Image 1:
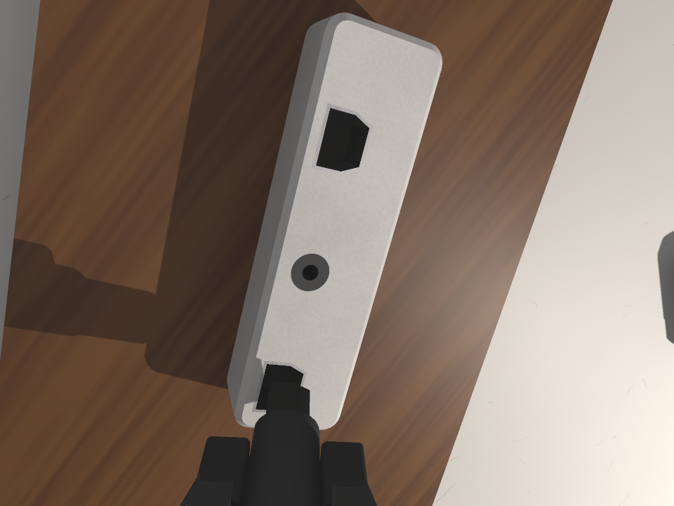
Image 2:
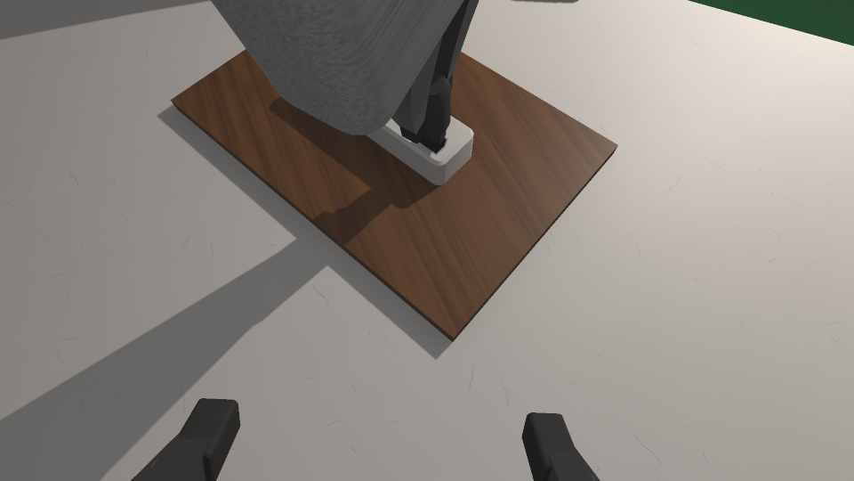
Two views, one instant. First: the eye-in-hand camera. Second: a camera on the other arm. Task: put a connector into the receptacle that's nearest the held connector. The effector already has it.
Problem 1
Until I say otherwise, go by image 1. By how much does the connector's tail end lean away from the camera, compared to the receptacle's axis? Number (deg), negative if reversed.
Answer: 1.1
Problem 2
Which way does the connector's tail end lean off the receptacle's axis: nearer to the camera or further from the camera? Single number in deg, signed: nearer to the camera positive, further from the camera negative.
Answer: -1.1
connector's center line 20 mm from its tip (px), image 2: (432, 113)
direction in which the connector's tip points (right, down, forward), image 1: [-0.04, -0.41, 0.91]
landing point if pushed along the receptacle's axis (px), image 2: (433, 140)
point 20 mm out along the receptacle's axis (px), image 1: (298, 433)
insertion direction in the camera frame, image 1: [-0.31, -0.30, 0.90]
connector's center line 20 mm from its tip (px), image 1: (284, 462)
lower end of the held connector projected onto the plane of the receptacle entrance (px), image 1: (283, 388)
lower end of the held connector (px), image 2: (433, 131)
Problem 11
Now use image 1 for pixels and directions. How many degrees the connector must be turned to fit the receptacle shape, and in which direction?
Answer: 11.0° clockwise
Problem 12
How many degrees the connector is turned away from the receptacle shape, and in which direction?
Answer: 11.0° counterclockwise
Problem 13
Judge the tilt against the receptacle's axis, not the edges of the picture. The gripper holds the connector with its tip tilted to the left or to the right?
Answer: The tip is tilted to the right.
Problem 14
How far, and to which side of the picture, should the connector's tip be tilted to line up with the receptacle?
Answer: 16.6° to the left
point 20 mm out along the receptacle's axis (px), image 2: (432, 114)
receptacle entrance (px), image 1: (280, 388)
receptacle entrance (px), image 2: (432, 140)
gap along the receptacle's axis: 7.0 mm
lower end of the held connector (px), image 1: (288, 402)
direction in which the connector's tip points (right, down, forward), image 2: [0.03, 0.17, 0.98]
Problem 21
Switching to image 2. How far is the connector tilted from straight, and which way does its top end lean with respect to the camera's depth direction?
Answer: 16.5 degrees, top end toward the camera
